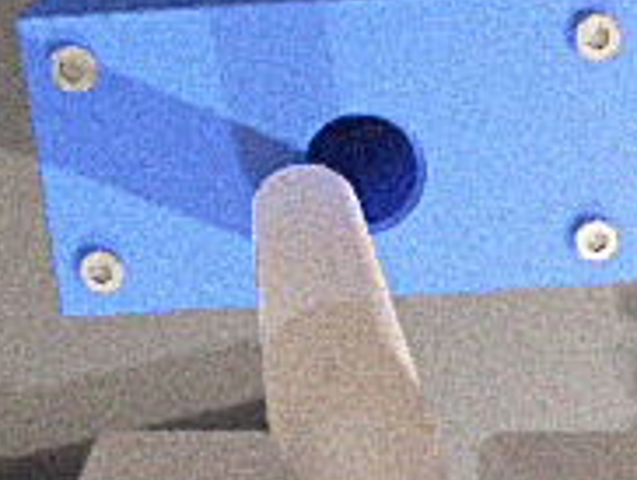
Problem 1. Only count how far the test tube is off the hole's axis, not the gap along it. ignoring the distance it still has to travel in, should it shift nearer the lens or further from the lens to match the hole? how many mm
nearer the lens, 3.7 mm
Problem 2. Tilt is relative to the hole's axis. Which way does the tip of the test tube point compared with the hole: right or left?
Left
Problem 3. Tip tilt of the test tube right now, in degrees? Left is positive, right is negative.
+5°
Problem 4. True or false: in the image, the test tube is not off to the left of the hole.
False
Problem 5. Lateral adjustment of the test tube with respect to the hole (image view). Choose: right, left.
Right
